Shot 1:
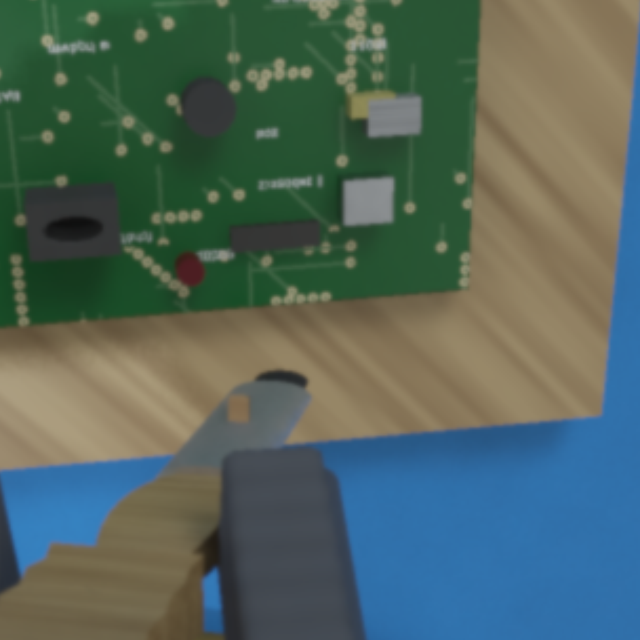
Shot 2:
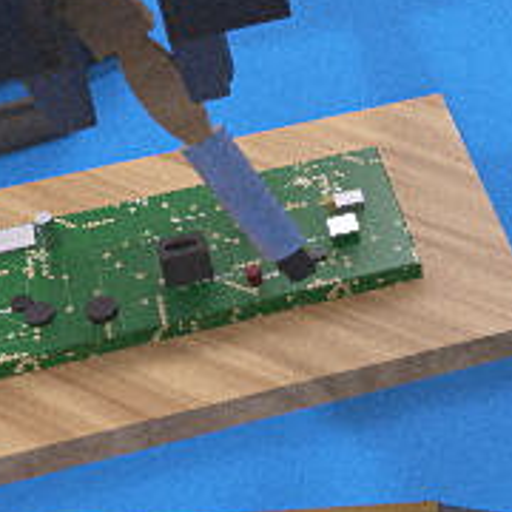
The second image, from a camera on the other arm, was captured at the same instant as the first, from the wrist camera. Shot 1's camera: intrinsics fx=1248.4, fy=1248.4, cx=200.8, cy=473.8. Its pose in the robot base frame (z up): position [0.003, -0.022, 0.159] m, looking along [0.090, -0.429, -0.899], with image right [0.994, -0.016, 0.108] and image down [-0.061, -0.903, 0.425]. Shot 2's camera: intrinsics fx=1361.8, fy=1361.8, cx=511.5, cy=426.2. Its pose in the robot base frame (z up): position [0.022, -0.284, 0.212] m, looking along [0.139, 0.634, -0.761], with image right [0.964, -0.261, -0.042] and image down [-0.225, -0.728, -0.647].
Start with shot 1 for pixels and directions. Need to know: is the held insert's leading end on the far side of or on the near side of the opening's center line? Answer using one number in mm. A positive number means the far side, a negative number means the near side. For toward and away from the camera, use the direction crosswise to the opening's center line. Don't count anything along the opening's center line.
24.2
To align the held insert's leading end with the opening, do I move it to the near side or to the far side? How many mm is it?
near side, 24.2 mm
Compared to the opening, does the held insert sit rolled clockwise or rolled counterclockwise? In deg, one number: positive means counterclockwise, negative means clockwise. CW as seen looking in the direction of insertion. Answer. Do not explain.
-1.6
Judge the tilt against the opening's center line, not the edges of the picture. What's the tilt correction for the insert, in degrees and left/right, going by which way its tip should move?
18.1° left
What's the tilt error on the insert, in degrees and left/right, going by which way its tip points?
18.1° right
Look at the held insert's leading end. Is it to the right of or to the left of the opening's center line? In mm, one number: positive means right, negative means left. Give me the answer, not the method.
17.9
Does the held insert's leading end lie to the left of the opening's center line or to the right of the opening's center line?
right
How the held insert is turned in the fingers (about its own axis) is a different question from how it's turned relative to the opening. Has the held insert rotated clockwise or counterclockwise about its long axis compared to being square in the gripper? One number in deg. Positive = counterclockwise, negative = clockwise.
-1.5
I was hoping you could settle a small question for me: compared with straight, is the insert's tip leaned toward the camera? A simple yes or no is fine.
No
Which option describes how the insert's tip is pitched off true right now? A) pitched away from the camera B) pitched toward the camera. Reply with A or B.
A
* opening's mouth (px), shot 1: [73, 229]
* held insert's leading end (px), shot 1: [282, 379]
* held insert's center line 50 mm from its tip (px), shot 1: [167, 533]
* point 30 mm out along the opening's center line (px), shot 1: [78, 313]
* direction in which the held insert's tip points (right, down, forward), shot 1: [0.25, -0.32, 0.91]
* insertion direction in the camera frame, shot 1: [-0.11, -0.43, 0.90]
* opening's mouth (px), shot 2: [180, 244]
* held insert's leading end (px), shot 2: [304, 275]
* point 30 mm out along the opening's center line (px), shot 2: [145, 129]
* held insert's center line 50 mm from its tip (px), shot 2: [161, 85]
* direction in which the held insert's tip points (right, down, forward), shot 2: [0.40, 0.60, 0.69]
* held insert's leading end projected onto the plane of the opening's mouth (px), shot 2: [305, 280]
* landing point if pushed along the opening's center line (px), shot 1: [281, 376]
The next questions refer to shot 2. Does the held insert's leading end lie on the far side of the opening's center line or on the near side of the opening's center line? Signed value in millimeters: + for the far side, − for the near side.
-19.5
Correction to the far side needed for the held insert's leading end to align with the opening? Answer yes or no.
yes
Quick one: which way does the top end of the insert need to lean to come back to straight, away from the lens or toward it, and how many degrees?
Toward the lens, 7.2°
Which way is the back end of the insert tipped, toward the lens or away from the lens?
Away from the lens
